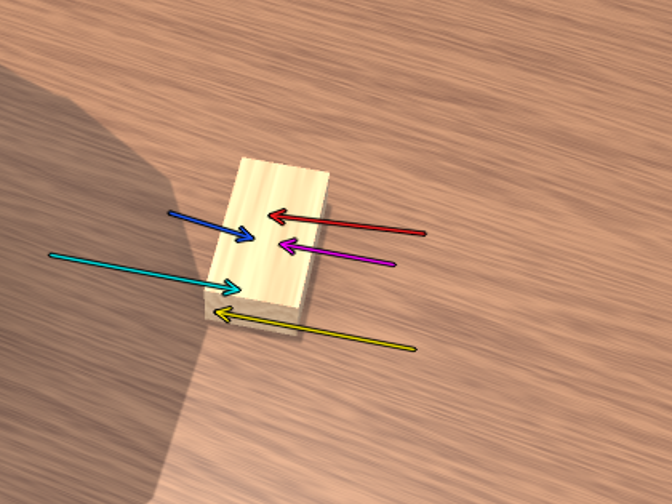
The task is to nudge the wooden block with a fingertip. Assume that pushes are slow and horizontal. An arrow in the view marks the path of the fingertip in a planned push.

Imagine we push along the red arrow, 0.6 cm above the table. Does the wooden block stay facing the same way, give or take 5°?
No.
